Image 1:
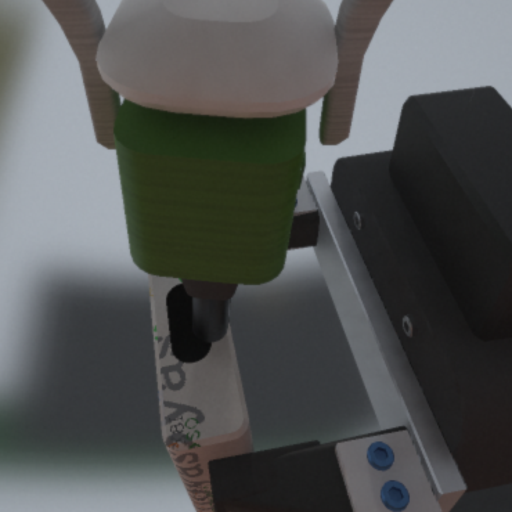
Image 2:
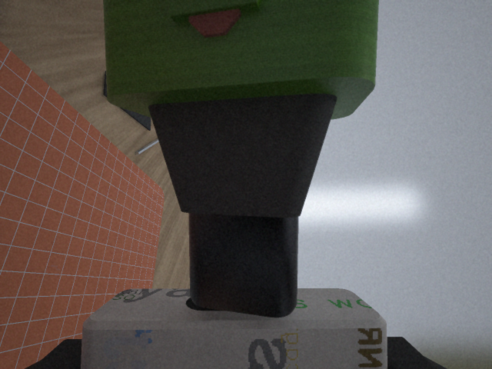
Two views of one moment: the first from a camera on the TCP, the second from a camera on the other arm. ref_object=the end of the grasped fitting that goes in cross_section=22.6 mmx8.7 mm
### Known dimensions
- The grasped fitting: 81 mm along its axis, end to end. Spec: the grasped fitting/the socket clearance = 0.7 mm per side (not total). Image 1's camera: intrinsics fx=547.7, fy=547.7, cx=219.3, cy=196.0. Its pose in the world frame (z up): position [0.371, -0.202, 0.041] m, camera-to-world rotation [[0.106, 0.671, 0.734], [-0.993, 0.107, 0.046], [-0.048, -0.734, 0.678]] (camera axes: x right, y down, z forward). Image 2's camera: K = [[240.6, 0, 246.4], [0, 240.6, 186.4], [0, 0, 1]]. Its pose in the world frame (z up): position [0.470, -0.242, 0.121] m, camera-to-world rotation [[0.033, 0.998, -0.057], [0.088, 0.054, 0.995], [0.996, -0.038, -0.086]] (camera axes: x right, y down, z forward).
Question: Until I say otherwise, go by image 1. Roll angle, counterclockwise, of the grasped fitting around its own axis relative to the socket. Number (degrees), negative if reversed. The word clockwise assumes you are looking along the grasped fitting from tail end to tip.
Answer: -15
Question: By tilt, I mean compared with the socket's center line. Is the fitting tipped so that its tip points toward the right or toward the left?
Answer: Its tip points toward the left.
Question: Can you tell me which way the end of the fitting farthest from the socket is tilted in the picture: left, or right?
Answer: Right
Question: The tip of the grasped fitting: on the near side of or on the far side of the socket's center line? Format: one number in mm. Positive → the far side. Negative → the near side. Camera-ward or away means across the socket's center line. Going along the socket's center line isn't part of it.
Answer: +0.6
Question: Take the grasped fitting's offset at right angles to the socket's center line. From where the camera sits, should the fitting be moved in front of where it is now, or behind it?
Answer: in front
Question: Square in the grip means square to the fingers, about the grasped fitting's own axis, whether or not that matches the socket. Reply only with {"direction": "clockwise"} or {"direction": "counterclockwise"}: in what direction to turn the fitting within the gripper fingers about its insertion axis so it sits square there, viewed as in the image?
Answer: {"direction": "counterclockwise"}
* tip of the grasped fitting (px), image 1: [213, 305]
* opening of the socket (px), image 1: [187, 320]
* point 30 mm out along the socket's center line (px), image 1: [167, 245]
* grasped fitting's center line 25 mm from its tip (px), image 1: [215, 240]
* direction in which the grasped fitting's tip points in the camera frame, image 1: [-0.02, 0.71, 0.70]
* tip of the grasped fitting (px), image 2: [241, 300]
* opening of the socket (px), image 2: [236, 301]
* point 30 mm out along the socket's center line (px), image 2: [238, 175]
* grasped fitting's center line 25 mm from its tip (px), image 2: [241, 181]
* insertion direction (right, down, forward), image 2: [-0.01, 1.00, -0.05]
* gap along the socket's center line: 3.0 mm
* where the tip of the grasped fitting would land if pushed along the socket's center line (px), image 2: [241, 315]
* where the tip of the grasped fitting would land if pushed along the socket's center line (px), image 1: [214, 311]
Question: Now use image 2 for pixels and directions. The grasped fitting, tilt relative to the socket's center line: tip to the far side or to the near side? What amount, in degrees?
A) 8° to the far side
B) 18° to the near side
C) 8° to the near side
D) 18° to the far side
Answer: A
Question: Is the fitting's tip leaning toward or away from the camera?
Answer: It's leaning away from the camera.
